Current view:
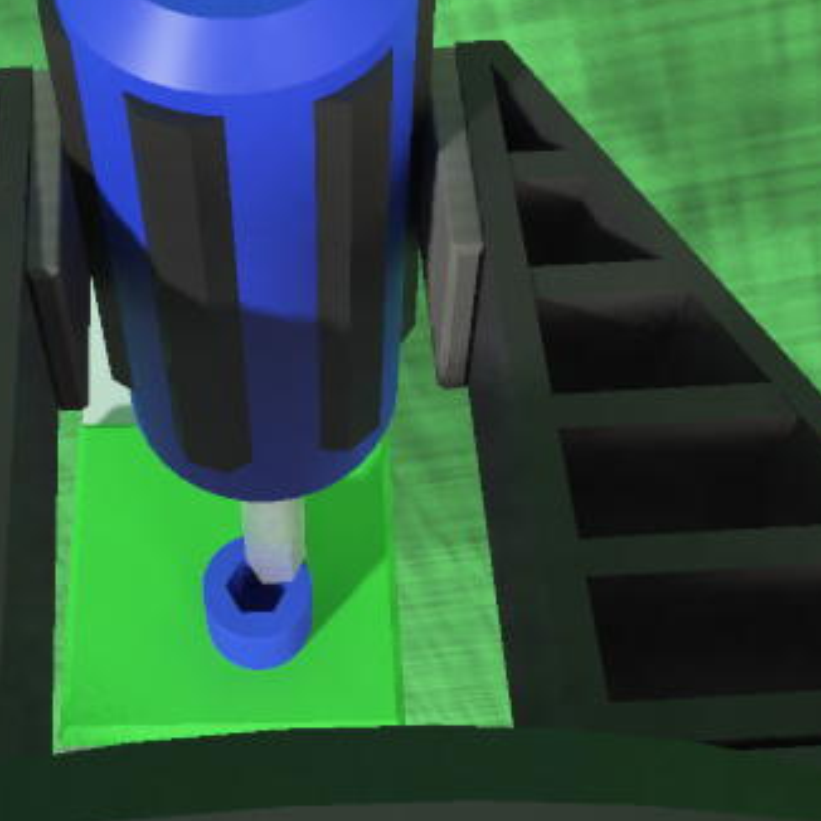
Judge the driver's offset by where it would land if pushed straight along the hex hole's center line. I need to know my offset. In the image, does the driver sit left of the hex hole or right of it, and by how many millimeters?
Right of it, 2.1 mm
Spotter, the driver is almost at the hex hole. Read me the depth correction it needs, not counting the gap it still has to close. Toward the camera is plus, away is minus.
+1.8 mm
